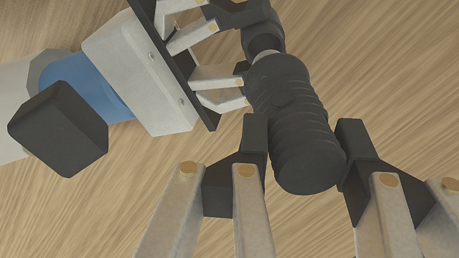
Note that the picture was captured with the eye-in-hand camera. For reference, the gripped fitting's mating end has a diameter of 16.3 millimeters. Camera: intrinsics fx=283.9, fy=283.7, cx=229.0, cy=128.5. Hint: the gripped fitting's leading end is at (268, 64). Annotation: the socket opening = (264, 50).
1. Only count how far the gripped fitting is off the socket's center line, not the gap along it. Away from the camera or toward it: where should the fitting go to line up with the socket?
Toward it
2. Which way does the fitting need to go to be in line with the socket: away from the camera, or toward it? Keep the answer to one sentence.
It needs to go toward the camera.
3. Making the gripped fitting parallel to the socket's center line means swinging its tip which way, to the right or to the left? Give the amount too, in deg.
5° right
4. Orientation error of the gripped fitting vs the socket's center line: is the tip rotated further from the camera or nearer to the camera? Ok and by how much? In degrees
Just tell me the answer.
2° nearer
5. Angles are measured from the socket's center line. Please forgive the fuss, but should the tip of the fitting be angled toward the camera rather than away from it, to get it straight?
No
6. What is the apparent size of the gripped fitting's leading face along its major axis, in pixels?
33
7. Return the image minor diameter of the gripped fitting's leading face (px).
28
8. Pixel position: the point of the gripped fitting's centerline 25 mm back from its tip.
(279, 92)
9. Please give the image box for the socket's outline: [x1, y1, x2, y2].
[247, 33, 282, 66]
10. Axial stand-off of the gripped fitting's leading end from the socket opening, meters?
0.0124 m
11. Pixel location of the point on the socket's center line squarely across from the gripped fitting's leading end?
(266, 61)
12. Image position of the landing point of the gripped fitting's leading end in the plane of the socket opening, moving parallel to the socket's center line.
(266, 53)
